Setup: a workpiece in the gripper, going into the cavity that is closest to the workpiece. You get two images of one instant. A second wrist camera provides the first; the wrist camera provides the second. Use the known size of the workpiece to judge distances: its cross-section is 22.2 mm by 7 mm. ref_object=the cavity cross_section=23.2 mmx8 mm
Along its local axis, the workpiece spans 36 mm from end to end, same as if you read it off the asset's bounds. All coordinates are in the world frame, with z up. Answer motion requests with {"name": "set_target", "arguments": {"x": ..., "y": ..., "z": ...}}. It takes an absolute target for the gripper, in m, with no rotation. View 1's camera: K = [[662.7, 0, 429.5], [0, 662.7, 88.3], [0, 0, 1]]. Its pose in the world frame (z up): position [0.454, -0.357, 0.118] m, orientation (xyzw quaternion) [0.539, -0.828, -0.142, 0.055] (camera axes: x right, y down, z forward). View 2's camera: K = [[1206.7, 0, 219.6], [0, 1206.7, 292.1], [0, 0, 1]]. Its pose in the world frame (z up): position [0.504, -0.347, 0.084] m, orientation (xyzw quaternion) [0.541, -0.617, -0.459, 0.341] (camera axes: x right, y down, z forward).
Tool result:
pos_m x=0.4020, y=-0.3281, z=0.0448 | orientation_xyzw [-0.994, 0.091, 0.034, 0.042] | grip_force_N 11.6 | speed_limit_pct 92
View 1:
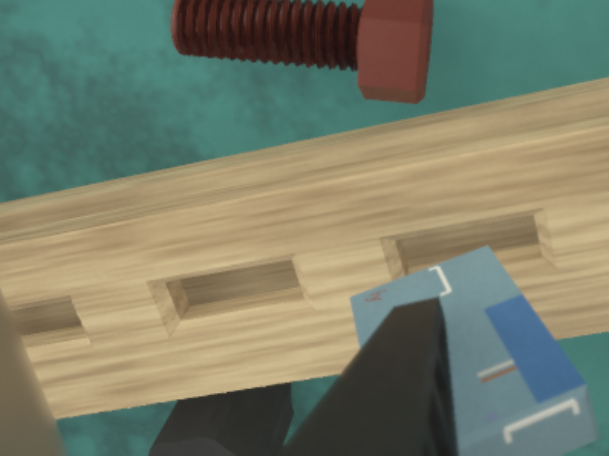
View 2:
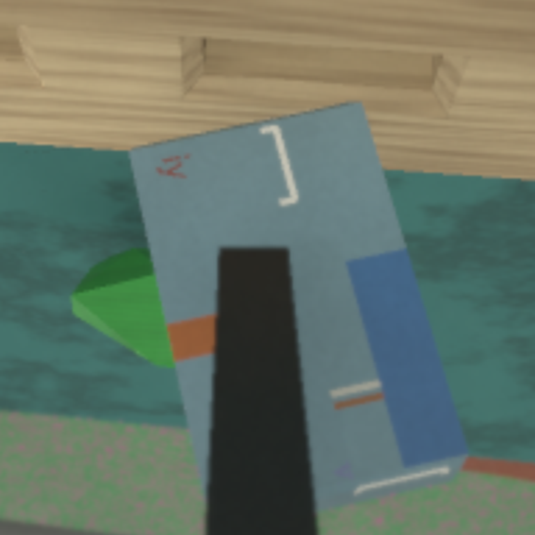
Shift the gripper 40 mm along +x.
{"name": "set_target", "arguments": {"x": 0.4420, "y": -0.3281, "z": 0.0448}}

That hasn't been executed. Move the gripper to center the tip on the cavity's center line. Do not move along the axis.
{"name": "set_target", "arguments": {"x": 0.4009, "y": -0.3349, "z": 0.0448}}
